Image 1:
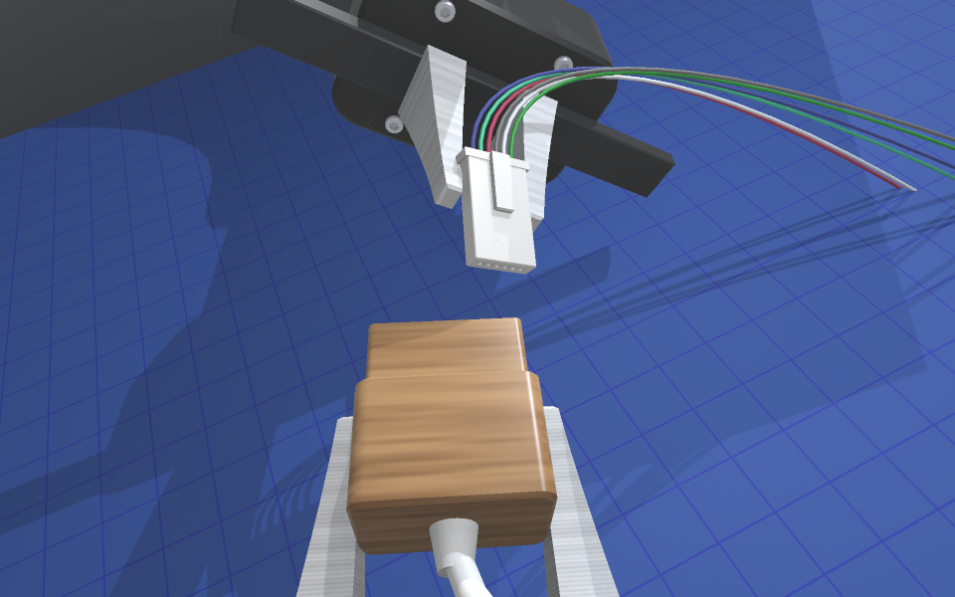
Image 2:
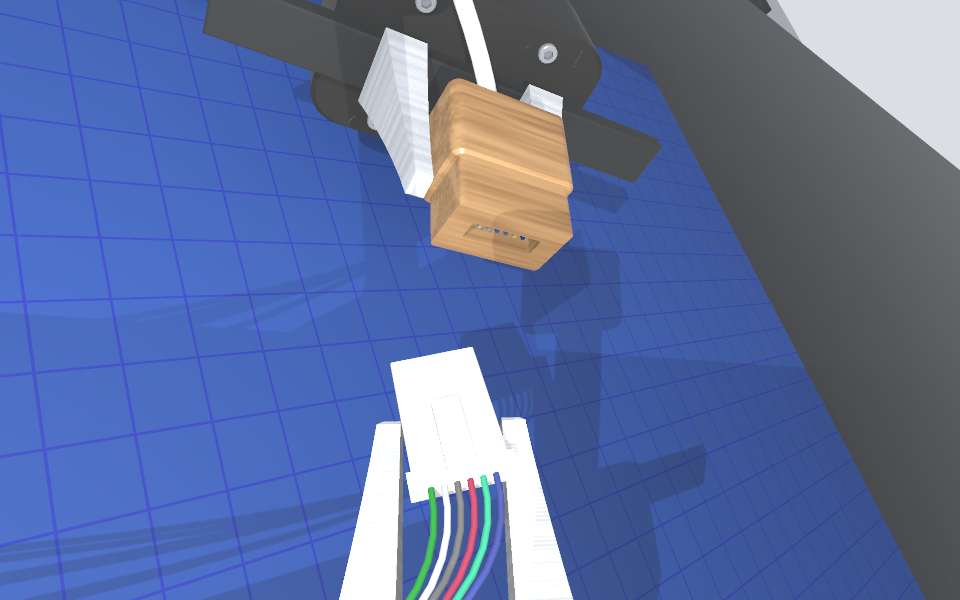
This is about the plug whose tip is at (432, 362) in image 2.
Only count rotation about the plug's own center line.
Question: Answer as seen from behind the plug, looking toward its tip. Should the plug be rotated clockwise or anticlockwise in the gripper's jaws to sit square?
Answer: clockwise

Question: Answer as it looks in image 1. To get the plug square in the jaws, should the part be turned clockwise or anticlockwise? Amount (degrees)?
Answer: anticlockwise, 3°

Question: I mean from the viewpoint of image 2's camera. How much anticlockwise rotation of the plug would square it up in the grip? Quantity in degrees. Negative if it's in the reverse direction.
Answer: -3

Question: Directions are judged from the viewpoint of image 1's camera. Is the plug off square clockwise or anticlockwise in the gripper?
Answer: clockwise
